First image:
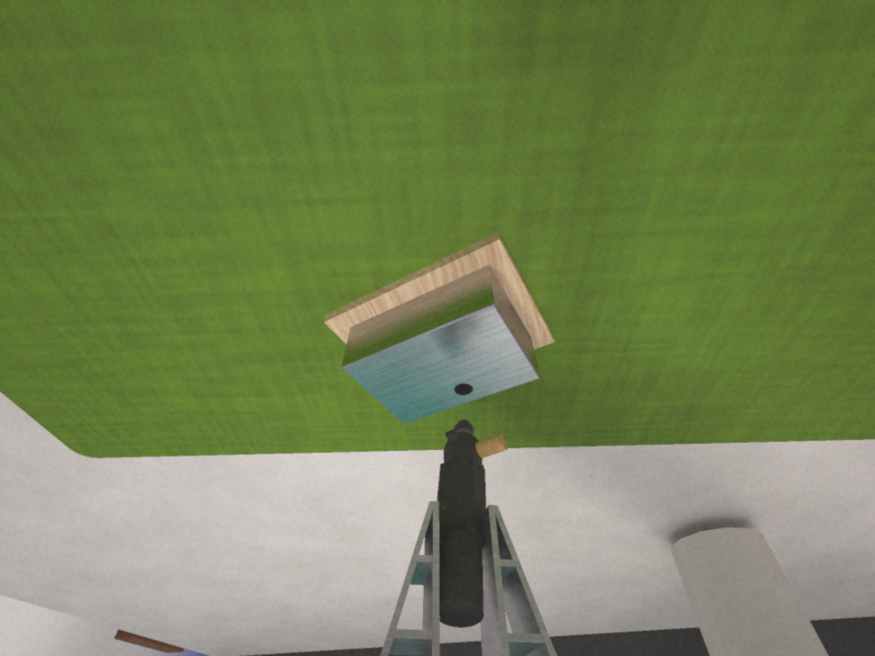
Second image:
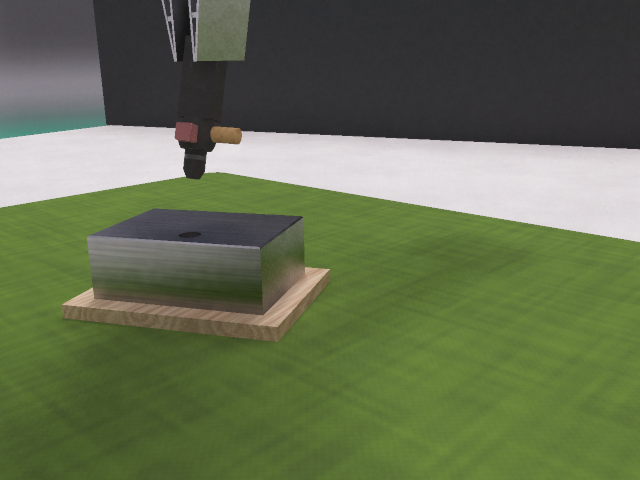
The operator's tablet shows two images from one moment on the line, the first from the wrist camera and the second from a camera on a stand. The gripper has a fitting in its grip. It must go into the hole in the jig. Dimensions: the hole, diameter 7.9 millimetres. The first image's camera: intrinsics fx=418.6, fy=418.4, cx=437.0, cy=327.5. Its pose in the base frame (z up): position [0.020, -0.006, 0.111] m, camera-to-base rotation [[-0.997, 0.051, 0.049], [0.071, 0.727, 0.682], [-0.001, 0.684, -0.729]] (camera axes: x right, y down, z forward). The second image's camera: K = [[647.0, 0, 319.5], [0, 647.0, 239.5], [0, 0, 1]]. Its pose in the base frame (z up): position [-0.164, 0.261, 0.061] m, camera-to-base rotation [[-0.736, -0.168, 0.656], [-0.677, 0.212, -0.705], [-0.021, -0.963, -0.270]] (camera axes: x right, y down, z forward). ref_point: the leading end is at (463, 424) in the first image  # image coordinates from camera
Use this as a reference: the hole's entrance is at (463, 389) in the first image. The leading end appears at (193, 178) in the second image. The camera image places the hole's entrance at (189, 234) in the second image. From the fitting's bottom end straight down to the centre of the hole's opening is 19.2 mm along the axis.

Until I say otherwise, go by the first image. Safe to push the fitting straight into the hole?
Not yet. Tilt the fitting's rear end 3 degrees right and 15 degrees to the far side, pivoting on its leading end. Shift the fitting 1 mm right and 4 mm to the far side. Then guide it straight in.
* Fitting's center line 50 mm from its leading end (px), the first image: (460, 550)
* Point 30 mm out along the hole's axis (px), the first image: (467, 455)
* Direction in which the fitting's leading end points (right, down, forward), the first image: [0.08, -0.48, 0.88]
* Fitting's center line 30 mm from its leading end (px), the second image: (202, 92)
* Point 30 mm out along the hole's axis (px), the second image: (183, 149)
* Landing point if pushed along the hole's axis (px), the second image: (197, 232)
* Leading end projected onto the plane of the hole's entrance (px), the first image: (461, 384)
